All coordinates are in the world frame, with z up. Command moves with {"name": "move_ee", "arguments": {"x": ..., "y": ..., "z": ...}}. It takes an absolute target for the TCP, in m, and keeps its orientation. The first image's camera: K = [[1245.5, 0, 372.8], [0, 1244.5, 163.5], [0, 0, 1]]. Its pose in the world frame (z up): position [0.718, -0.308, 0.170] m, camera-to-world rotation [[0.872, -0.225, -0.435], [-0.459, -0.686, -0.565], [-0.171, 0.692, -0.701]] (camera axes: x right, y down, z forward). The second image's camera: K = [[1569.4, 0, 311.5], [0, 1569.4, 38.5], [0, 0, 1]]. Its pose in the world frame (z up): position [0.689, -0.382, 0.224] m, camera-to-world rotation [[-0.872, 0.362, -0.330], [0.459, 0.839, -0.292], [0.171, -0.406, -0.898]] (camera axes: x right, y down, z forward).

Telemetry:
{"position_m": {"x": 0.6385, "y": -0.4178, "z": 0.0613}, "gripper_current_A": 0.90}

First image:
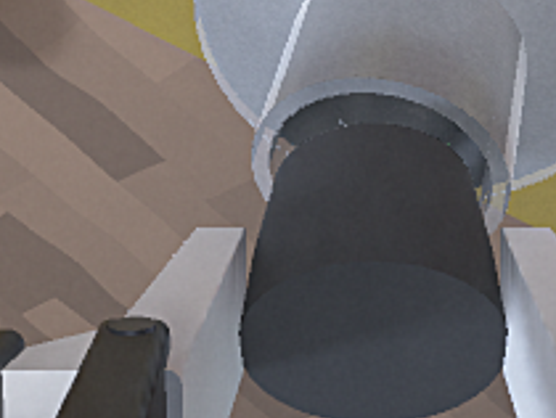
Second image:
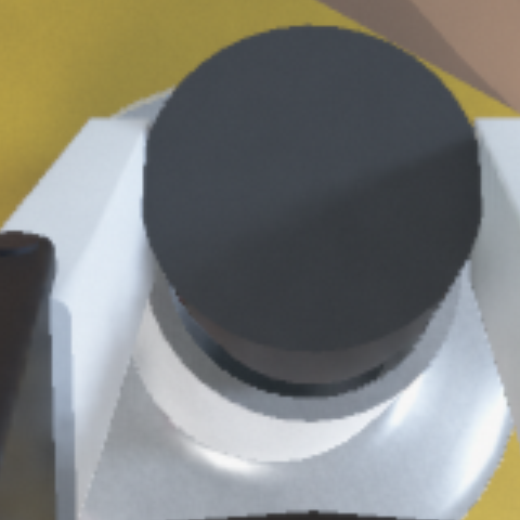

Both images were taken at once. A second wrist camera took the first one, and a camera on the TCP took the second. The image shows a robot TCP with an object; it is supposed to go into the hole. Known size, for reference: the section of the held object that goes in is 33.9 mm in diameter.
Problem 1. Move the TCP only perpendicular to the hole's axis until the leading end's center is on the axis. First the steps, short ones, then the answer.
Now at {"x": 0.6385, "y": -0.4178, "z": 0.0613}
Move by {"x": -0.0008, "y": -0.0015, "z": 0.0000}
x: 0.6385 - 0.0008 = 0.6377
y: -0.4178 - 0.0015 = -0.4193
z: 0.0613 + 0.0000 = 0.0613
Answer: {"name": "move_ee", "arguments": {"x": 0.6377, "y": -0.4193, "z": 0.0613}}
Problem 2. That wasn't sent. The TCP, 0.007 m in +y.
{"name": "move_ee", "arguments": {"x": 0.6385, "y": -0.4108, "z": 0.0613}}
